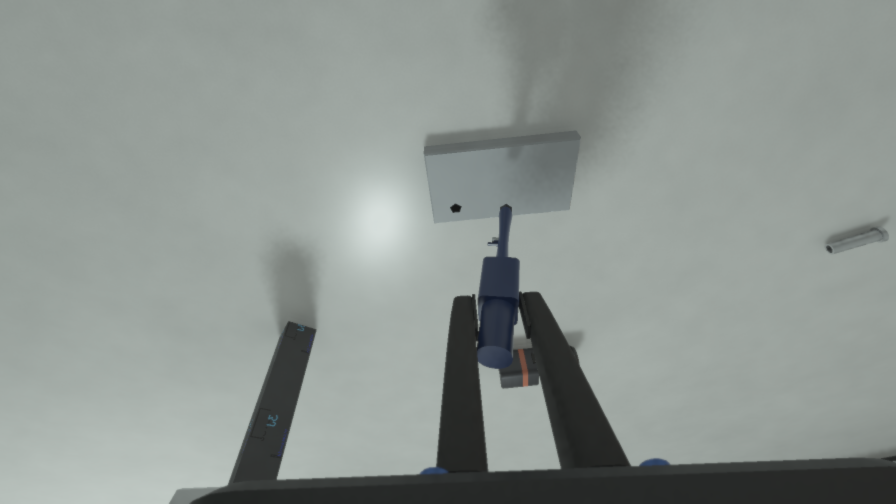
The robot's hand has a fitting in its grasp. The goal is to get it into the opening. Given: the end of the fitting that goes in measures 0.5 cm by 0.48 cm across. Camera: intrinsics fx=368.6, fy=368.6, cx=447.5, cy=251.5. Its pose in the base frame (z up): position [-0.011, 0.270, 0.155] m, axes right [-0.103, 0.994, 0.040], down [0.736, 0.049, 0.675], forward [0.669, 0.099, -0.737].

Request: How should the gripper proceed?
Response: Tilt the fitting's back end 11° to the right and 3° away from the viewer, pivoting on its tip. Shift the fitting 22.5 mm to the left and 8.5 mm away from the viewer. Then slide it straight in.
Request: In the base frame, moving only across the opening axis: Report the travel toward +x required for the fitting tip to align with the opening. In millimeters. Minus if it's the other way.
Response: +14.8
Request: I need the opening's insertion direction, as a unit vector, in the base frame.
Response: [0.00, 0.00, -1.00]
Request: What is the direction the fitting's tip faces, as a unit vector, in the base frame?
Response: [-0.01, 0.20, -0.98]
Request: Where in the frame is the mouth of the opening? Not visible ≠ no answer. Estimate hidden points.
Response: (455, 208)
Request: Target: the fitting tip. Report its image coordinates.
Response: (506, 208)
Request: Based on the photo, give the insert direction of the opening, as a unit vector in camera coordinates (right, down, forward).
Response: [-0.04, -0.68, 0.74]
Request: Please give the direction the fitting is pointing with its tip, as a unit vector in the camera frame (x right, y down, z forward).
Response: [0.16, -0.66, 0.73]
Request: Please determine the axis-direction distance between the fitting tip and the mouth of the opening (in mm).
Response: 18.6 mm
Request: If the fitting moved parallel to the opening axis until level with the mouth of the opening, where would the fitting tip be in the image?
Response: (499, 185)
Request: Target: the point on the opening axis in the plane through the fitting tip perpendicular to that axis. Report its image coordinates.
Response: (458, 232)
